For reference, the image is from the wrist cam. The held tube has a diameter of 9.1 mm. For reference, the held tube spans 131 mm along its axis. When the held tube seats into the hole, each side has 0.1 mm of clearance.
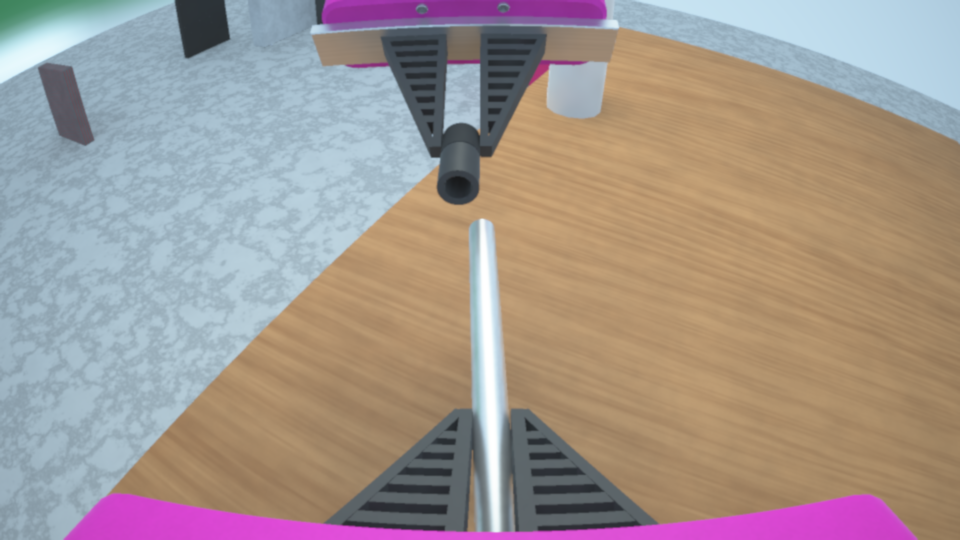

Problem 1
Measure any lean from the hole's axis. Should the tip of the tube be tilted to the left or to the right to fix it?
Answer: The tip should be tilted to the right.
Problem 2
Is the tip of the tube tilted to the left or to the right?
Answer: The tip is tilted to the left.
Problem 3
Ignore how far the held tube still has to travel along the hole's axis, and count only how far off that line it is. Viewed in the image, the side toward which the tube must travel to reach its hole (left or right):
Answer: Left
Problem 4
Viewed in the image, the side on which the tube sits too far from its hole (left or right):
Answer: Right
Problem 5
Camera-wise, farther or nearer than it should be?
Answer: Farther
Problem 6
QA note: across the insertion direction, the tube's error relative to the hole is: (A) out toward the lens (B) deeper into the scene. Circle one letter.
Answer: B
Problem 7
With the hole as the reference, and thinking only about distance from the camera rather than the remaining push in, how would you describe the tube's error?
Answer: Further from the camera than the target
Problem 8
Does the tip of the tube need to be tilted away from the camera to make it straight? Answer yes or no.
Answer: no
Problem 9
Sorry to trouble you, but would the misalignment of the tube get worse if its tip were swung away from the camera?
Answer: Yes
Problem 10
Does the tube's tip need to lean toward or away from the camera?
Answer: It needs to lean toward the camera.
